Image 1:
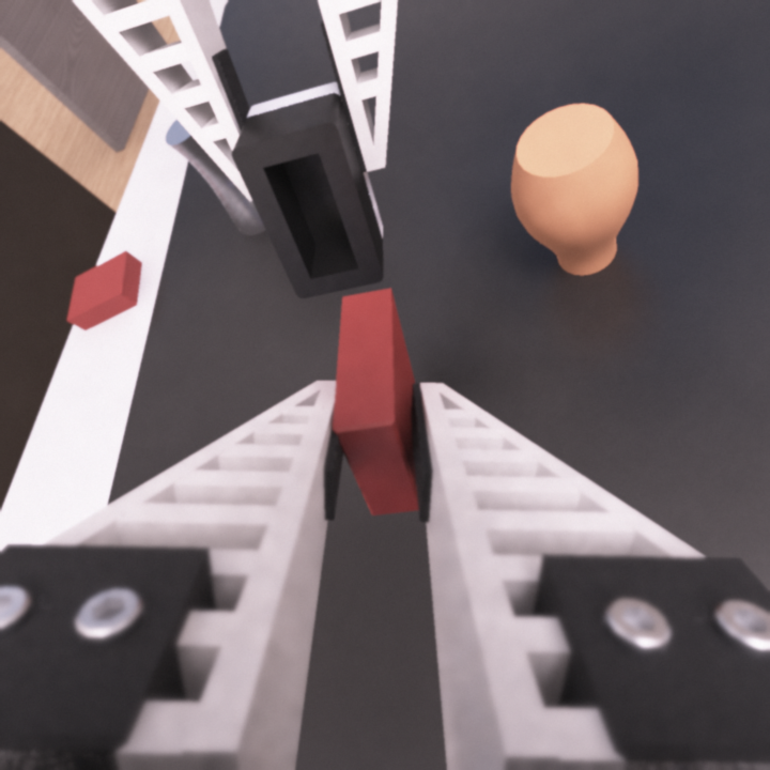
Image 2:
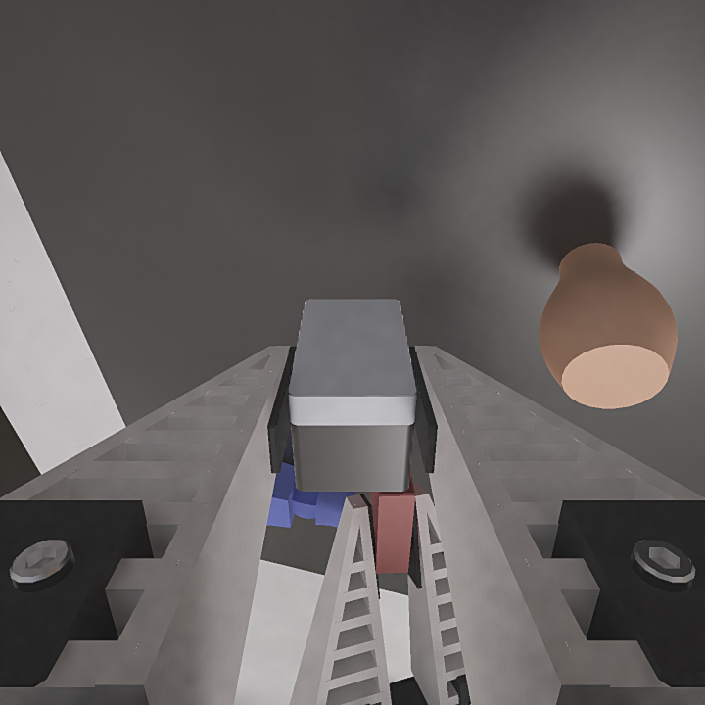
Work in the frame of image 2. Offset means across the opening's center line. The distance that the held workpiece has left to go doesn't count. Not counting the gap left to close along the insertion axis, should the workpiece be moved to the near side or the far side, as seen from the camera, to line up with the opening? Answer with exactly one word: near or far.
near
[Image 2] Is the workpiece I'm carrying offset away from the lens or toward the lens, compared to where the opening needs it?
It's offset away from the lens.
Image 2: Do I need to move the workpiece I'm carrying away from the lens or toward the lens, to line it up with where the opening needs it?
I need to move it toward the lens.
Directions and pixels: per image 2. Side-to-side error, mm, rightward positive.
11 mm
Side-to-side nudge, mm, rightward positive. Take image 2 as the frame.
-11 mm
